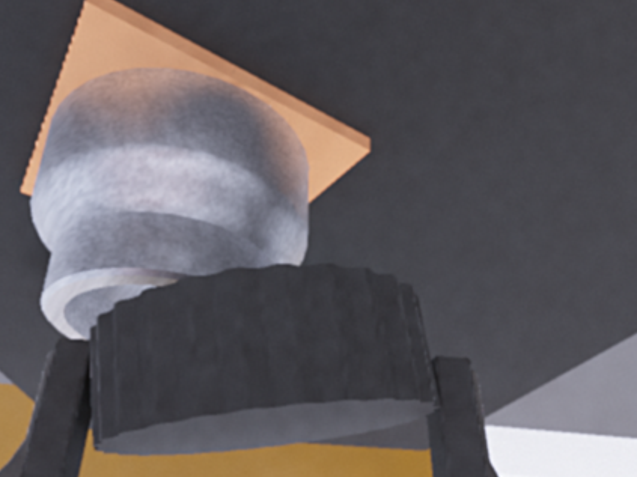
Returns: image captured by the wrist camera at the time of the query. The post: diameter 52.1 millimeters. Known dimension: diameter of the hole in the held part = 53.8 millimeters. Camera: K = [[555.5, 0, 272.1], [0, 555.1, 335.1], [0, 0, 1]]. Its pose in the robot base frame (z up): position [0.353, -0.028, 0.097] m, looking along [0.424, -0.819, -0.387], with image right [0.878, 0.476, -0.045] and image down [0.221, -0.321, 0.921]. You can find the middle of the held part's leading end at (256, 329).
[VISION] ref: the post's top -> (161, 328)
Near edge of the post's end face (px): (157, 277)
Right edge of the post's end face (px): (269, 339)
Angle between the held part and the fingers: 16 degrees
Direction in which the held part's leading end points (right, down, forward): [-0.12, -0.95, 0.28]
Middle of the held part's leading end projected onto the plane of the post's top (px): (259, 291)
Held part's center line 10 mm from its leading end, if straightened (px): (253, 379)
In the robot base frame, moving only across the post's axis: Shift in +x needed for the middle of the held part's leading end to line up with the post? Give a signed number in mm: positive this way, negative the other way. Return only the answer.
-10
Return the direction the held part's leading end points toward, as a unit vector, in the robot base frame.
[-0.20, 0.03, -0.98]
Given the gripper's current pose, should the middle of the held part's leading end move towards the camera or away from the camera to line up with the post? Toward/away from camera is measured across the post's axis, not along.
Away
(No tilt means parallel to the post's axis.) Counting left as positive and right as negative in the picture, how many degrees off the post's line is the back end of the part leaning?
-10°
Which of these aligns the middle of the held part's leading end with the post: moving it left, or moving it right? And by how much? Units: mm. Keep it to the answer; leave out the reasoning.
19 mm left
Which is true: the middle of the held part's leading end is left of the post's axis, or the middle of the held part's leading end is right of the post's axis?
Right
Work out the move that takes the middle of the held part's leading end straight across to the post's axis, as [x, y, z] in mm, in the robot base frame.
[-10.1, -29.0, 0.0]
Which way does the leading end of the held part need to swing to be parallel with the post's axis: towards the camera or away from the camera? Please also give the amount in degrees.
5 degrees away
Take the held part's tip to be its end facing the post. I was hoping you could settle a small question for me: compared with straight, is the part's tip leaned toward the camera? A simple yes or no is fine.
Yes
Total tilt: 11 degrees
